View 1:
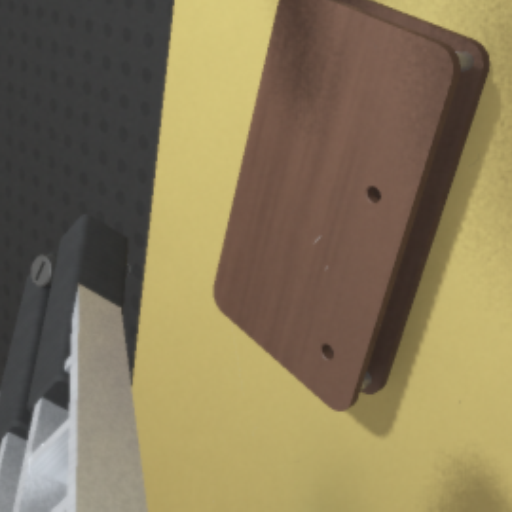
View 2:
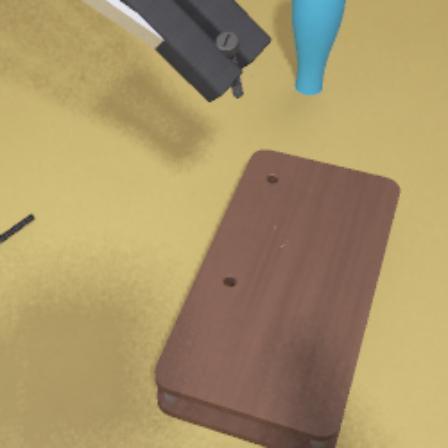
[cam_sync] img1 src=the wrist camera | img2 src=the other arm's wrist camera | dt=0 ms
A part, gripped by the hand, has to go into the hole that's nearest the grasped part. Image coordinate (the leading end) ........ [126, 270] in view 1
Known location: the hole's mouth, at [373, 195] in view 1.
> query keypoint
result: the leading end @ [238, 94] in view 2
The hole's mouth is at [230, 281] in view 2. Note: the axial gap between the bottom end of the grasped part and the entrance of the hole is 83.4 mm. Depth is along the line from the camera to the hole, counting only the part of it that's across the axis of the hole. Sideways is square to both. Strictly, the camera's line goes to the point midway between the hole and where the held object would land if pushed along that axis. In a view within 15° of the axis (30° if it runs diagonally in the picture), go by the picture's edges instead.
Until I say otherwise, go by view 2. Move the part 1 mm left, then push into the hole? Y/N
No. Swing the part's rear end 8° right and 16° farther from the camera, pivoting on its leading end. Then make that move, and guide it straight in.
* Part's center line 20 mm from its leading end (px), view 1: [53, 271]
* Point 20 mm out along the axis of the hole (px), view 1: [326, 209]
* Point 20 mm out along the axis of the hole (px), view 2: [231, 244]
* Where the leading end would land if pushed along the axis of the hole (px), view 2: [232, 280]
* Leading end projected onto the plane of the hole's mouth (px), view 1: [370, 195]
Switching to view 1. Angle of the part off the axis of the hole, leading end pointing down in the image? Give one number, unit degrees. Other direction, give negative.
11
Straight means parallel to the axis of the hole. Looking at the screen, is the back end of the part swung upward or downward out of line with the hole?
upward
